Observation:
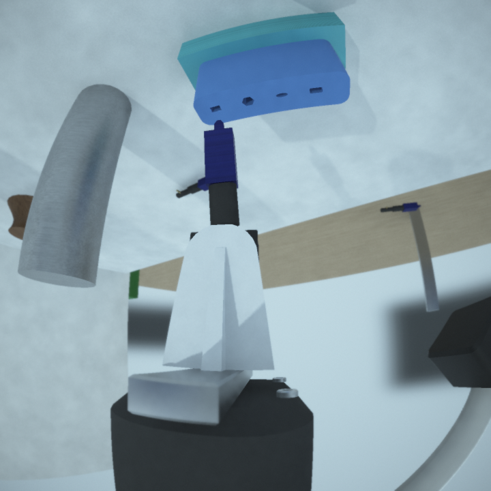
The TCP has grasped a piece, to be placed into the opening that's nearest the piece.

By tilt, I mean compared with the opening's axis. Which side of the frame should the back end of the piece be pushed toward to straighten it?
Left
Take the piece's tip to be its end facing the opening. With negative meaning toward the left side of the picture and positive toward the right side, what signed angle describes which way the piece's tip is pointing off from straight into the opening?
-4°
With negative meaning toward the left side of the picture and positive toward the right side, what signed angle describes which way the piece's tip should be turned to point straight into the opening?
+4°
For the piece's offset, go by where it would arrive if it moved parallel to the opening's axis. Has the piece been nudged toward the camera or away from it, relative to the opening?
Toward it
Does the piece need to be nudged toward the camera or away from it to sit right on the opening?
Away from it
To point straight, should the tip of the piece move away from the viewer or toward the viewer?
away
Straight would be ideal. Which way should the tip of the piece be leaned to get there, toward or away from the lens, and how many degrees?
Away from the lens, 10°
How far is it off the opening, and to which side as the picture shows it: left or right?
2 mm to the right
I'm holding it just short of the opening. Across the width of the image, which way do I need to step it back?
To the left.
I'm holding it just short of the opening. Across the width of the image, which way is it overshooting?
To the right.
